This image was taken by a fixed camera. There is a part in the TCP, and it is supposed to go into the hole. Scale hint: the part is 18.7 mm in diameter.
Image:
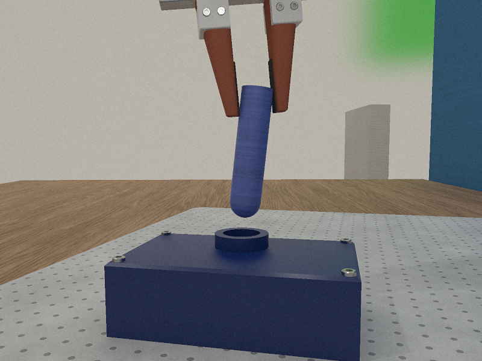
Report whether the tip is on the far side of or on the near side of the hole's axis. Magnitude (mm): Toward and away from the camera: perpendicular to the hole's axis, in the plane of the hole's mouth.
Unclear from this view: somewhere between 10 mm to the near side and 2 mm to the far side. A closer look or another angle would help.
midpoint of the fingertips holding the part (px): (256, 114)
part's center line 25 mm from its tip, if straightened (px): (243, 175)
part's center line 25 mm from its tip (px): (248, 175)
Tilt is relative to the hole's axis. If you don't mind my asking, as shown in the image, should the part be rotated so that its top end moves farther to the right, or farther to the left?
Its top end should move 6° farther to the left.
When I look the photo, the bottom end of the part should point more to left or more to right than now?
right
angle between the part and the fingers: 12°
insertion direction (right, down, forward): [0.00, 1.00, 0.09]
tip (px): (243, 217)
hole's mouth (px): (241, 232)
